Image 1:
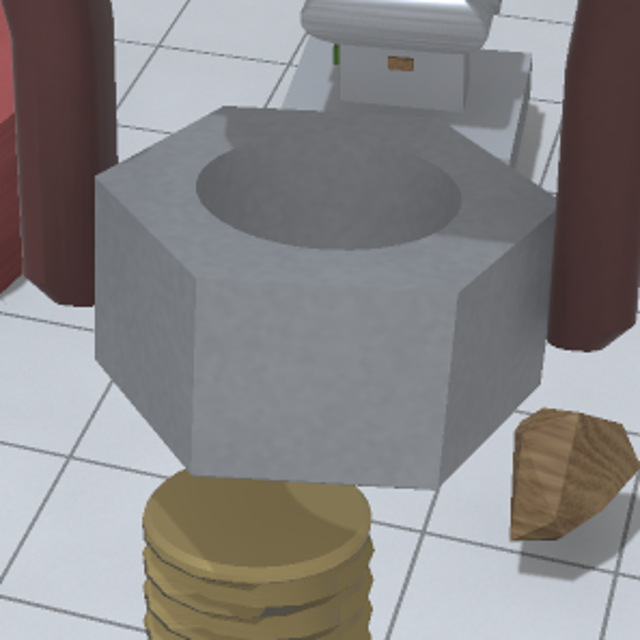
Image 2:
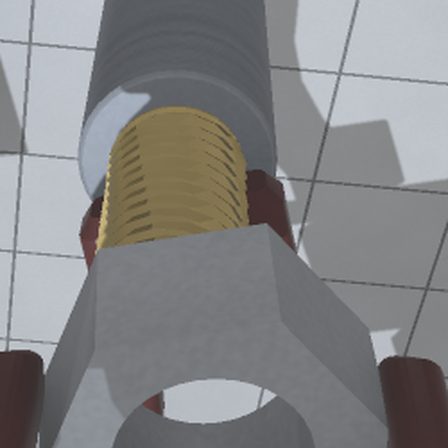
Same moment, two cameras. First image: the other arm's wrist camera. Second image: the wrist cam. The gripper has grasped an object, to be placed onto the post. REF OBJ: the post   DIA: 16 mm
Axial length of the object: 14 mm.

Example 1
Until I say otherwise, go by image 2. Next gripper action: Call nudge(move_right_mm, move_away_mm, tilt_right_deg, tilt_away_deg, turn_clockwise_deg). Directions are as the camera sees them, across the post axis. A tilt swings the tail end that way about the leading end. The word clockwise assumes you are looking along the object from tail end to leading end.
nudge(-3.4, 2.8, -3, -3, 0)
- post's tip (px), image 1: [257, 507]
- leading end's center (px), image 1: [316, 375]
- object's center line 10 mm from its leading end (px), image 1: [325, 240]
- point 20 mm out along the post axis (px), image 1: [257, 231]
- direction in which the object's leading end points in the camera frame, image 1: [-0.04, 0.89, 0.45]
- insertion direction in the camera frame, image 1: [0.00, 0.92, 0.39]
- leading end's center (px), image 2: [205, 350]
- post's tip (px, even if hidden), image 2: [169, 317]
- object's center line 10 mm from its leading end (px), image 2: [210, 429]
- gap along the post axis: 8.9 mm
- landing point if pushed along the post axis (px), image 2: [205, 294]
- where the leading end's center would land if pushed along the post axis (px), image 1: [315, 491]
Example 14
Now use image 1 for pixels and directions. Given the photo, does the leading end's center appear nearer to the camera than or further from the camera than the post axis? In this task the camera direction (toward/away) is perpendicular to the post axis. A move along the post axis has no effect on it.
further
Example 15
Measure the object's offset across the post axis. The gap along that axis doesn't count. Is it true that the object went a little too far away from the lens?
Yes
